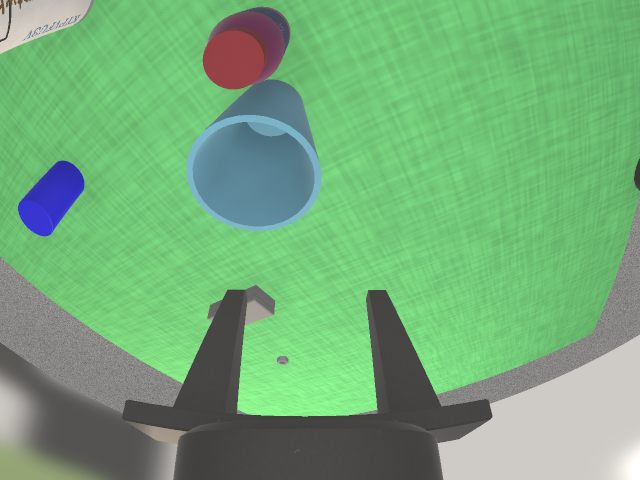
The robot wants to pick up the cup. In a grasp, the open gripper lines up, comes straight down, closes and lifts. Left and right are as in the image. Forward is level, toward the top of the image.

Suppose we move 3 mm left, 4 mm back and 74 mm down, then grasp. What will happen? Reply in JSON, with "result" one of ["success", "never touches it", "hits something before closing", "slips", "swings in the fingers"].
{"result": "success"}

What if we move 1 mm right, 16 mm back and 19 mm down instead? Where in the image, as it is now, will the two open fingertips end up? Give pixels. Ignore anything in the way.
[259, 282] and [358, 282]

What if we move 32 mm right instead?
[337, 293] and [450, 290]

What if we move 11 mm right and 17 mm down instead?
[279, 257] and [388, 257]

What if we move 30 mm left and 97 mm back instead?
[227, 390] and [297, 393]
